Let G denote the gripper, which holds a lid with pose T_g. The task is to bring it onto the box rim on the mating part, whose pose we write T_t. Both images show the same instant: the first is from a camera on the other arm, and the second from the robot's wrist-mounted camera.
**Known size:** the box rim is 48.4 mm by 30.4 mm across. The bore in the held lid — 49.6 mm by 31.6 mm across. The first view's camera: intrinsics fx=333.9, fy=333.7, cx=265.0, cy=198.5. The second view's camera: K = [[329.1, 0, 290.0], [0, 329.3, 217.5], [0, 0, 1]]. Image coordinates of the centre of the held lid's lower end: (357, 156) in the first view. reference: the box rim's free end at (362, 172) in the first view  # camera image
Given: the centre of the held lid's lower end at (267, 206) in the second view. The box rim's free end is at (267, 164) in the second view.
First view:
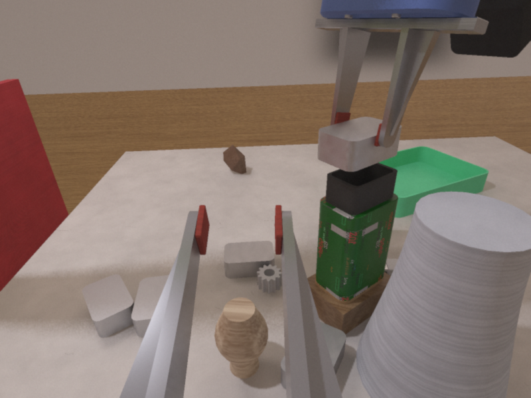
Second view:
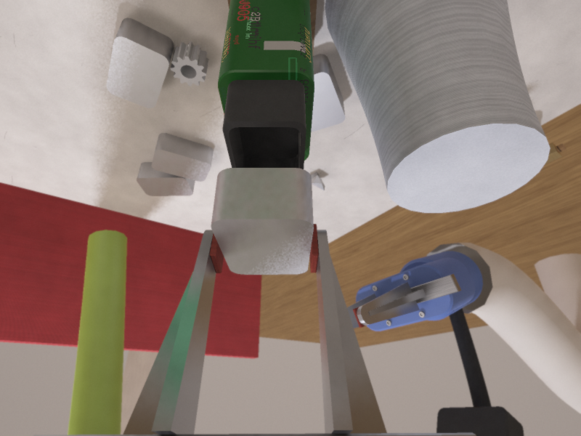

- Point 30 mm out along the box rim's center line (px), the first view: (367, 133)
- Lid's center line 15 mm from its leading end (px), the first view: (359, 135)
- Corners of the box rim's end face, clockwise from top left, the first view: (324, 174), (367, 158), (400, 170), (356, 189)
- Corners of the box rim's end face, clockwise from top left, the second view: (220, 121), (306, 121), (302, 196), (238, 196)
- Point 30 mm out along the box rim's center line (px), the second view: (265, 228)
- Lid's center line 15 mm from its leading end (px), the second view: (266, 238)
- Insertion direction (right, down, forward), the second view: [0.00, -0.87, 0.49]
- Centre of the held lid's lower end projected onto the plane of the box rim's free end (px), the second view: (268, 176)
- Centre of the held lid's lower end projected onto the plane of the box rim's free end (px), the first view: (355, 175)
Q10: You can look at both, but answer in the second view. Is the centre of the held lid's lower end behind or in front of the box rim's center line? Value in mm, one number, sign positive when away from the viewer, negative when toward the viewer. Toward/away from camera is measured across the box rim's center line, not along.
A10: 8.2
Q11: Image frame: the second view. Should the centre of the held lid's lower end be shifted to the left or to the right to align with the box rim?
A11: Left
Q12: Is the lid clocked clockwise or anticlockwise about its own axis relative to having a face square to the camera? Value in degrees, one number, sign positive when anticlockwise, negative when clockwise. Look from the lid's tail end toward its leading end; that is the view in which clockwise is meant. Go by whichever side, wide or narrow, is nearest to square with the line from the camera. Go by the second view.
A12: 4
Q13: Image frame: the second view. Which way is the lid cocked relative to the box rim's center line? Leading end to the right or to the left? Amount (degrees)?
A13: 0 degrees
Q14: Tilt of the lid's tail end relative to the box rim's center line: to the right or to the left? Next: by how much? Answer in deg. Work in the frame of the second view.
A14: 0 degrees
